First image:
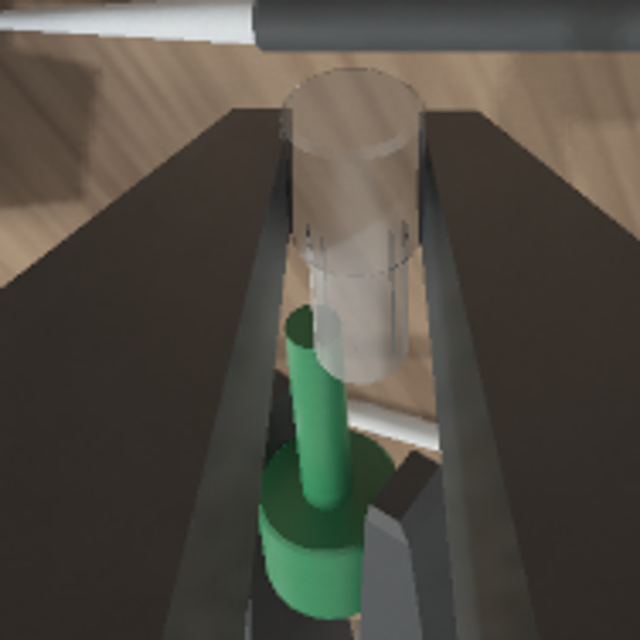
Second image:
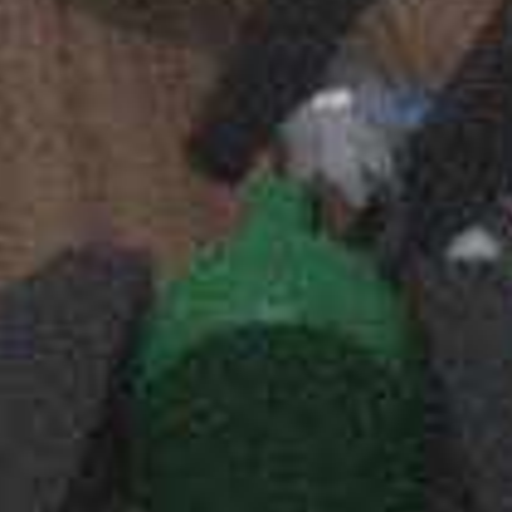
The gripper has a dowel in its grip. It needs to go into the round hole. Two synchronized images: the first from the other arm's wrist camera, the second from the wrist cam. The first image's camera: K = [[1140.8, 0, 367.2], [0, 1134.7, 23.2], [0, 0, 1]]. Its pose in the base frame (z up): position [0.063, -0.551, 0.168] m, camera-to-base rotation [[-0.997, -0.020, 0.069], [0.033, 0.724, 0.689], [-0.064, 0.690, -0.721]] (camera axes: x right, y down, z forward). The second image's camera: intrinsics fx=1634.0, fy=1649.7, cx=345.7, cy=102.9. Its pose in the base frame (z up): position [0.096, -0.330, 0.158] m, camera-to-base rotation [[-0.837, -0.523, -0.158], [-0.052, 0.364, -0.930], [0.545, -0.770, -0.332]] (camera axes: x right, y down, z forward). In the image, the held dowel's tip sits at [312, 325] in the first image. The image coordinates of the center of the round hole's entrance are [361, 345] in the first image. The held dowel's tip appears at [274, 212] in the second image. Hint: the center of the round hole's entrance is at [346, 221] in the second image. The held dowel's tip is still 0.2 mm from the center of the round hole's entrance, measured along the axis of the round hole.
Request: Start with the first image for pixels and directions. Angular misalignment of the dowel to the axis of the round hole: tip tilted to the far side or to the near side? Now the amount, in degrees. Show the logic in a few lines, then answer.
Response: Tip at [312, 325]
30 mm back along its center line: [328, 495]
If it were straight, that would be at [325, 494]
The difference has a component of 1.8 px to the near side
At about 7.72 px/mm, that's 1.8 / 7.72 = 0.2 mm
Its rear end leans asin(0.2 / 30) = 0° that way
Answer: 0 deg

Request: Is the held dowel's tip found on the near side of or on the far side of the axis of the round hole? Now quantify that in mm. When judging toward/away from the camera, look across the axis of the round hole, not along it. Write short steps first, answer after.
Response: The first image: tip at [312, 325], round hole at [361, 345]
The second image: tip at [274, 212], round hole at [346, 221]
Let g be the gap along the axis, d the offset away from the first image's camera, and s the offset to the right in the first image
s ≈ -4.8 mm
In the first image it looks -2.2 mm out along the axis: 0.63 g - 0.78 d - 0.03 s = -2.2
In the second image it looks -1.2 mm out along the axis: 0.32 g + 0.66 d + 0.68 s = -1.2
Solving: g = 0.1 mm, d = 3.1 mm
Answer: 3.1 mm to the far side

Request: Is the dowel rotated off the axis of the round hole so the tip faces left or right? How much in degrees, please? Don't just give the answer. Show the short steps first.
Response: Tip at [312, 325]
30 mm back along its center line: [328, 495]
If it were straight, that would be at [325, 494]
The difference has a component of 2.9 px right
At about 8.51 px/mm, that's 2.9 / 8.51 = 0.3 mm
Its rear end leans asin(0.3 / 30) = 1° that way, so its tip points left
Answer: 1 deg left

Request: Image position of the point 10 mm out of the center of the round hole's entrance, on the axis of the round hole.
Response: [364, 407]

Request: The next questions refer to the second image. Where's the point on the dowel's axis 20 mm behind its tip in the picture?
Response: [275, 305]

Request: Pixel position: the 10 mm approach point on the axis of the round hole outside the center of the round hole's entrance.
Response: [350, 264]

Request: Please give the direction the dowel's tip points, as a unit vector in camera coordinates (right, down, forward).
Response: [-0.04, -0.25, 0.97]

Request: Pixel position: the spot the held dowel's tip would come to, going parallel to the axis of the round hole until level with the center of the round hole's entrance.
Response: [274, 211]

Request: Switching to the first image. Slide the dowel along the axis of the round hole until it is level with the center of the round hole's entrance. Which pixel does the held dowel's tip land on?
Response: [312, 324]
